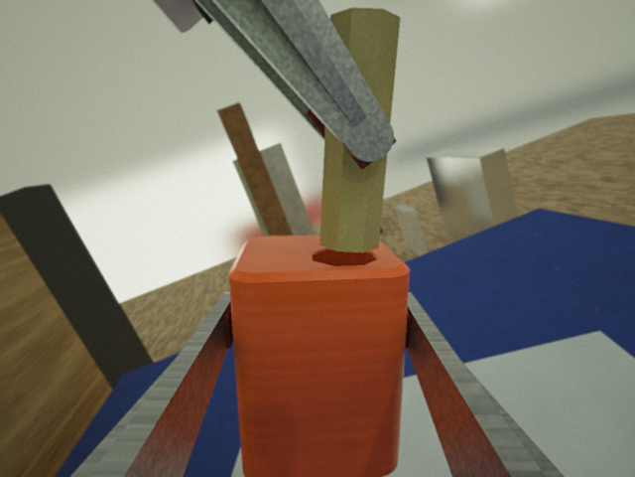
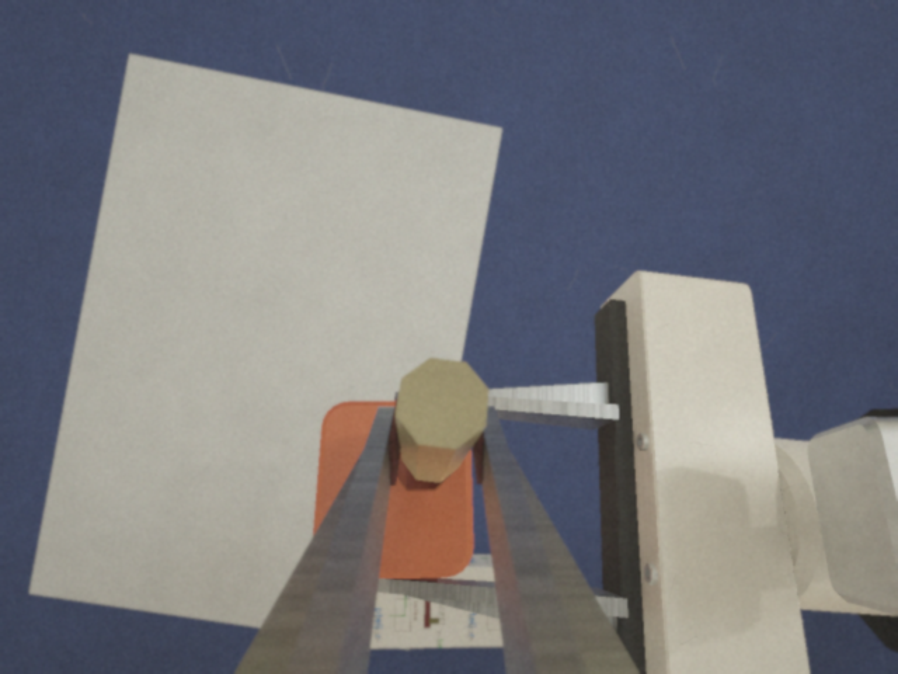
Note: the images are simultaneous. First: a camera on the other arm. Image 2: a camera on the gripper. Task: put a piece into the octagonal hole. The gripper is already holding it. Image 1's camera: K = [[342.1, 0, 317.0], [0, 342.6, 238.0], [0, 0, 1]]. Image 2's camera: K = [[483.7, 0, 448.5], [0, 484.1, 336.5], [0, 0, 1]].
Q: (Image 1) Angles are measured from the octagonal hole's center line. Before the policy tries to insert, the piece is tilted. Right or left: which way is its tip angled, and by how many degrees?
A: Left, 3 degrees
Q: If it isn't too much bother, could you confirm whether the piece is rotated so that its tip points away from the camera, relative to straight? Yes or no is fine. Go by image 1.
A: Yes
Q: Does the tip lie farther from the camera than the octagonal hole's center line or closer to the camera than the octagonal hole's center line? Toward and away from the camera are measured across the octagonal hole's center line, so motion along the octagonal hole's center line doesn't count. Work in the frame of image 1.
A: closer
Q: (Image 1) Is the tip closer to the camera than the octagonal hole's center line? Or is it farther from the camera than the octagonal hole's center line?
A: closer
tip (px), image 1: (348, 243)
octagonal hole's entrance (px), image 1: (343, 255)
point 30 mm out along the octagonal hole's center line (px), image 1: (345, 134)
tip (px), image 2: (432, 452)
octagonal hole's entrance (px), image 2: (421, 456)
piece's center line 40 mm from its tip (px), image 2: (440, 414)
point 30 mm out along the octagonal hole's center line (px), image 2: (417, 440)
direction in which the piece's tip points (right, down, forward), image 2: [-0.07, 0.38, 0.92]
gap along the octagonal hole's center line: 3.9 mm
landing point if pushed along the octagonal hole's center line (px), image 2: (432, 453)
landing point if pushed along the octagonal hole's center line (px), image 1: (348, 258)
